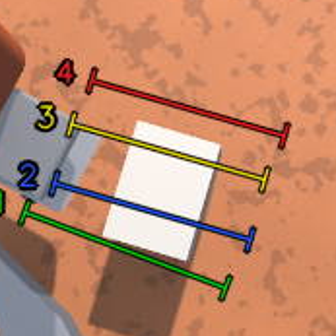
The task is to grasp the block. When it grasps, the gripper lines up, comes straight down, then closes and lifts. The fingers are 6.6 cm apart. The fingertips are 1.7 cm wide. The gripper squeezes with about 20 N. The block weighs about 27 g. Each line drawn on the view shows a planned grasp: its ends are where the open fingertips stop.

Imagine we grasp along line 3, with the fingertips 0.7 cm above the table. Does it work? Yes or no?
Yes
